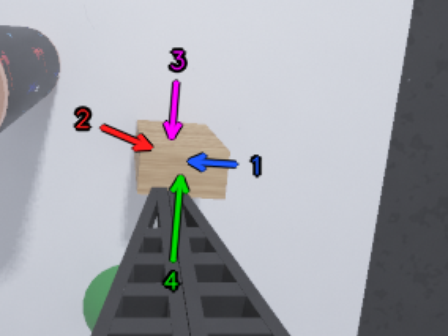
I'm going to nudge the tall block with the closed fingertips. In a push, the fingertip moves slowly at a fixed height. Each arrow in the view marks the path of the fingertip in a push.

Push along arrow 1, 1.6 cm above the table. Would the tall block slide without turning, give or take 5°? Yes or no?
No
